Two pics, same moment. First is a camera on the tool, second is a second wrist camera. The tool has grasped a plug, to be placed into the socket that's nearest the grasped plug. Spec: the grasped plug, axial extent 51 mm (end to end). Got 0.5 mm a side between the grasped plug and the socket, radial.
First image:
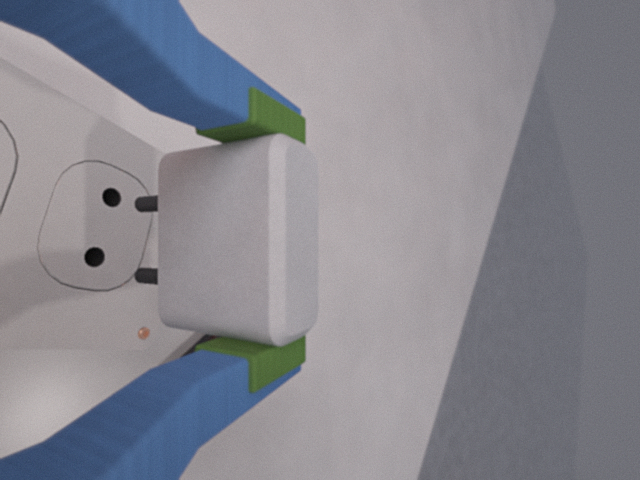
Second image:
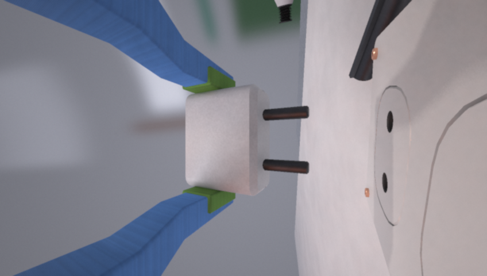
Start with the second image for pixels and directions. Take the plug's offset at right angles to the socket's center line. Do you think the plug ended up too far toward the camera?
Yes

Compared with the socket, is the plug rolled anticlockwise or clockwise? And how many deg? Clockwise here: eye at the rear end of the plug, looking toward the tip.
16° anticlockwise

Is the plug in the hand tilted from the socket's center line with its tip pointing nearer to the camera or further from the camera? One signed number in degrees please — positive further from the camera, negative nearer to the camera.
0

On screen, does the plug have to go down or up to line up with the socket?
Down

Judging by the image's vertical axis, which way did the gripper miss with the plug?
Up
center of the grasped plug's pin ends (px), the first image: [140, 240]
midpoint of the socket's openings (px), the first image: [103, 226]
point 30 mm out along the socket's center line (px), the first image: [171, 224]
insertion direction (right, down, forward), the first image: [-0.88, 0.00, 0.47]
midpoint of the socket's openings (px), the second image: [387, 153]
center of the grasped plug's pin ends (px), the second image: [308, 139]
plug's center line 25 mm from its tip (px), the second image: [243, 139]
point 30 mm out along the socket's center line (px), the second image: [285, 150]
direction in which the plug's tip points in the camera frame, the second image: [0.88, 0.00, -0.47]
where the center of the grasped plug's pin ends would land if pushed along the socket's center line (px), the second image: [390, 139]
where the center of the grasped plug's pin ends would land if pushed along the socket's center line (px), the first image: [93, 240]

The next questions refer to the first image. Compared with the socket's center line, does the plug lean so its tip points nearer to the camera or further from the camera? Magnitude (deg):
0°
